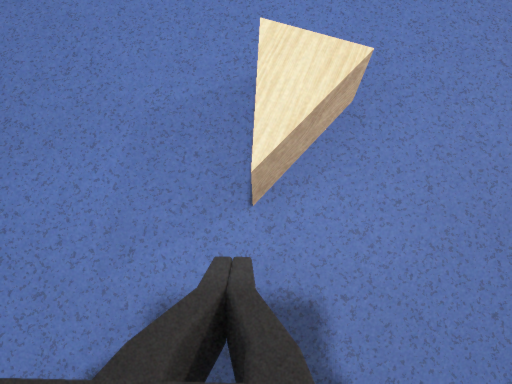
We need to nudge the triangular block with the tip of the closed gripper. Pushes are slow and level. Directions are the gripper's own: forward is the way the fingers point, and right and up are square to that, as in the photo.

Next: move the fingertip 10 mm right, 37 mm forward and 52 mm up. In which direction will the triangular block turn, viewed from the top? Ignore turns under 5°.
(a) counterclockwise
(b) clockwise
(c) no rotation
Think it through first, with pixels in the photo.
The push goes from (232, 282) to (261, 138).
In the photo, it goes mostly up.
The center of mass is at (293, 99). Projected to the push's height, it's at (292, 103).
The push's line passes left of the center of mass.
Pushing up, left of the center of mass, turns it clockwise.
Answer: b

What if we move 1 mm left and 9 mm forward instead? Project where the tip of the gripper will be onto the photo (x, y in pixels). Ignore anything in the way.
(232, 270)

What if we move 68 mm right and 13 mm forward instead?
(399, 269)

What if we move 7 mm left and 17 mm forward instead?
(221, 262)
